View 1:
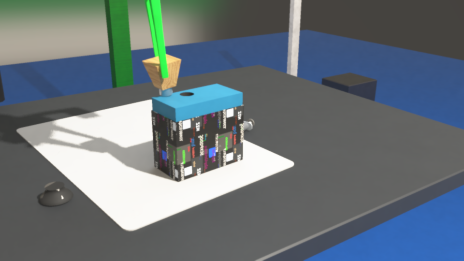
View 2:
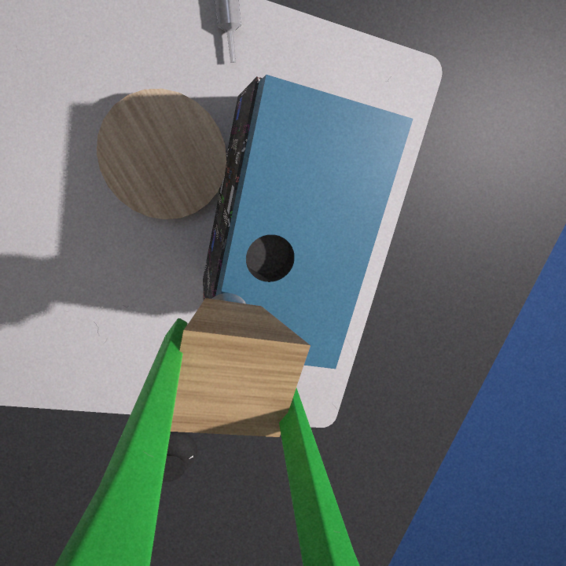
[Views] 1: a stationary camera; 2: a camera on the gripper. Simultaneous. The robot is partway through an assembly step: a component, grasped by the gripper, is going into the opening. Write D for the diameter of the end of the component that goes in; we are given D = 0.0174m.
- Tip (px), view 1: (166, 94)
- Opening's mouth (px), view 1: (186, 94)
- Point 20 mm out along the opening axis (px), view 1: (186, 79)
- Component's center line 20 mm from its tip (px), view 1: (164, 80)
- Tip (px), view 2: (226, 311)
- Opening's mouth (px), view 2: (270, 258)
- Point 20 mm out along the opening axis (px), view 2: (279, 274)
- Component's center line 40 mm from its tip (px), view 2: (234, 373)
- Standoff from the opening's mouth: 1.5 mm
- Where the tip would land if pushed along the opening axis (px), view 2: (226, 309)
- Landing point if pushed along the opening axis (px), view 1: (166, 95)
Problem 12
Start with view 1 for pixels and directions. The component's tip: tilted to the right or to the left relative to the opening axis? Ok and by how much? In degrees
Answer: Right, 5°
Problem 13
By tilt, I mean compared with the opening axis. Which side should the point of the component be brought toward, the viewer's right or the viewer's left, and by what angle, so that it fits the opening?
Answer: The viewer's left, 5°
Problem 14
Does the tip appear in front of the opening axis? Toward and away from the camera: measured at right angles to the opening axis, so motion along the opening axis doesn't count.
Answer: Yes
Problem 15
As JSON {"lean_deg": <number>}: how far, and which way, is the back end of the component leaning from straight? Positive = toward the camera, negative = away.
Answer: {"lean_deg": 5}
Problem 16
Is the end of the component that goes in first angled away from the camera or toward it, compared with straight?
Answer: away
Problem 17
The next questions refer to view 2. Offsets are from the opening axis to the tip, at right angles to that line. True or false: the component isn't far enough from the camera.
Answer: False
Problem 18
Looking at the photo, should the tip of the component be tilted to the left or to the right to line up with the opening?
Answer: To the left.
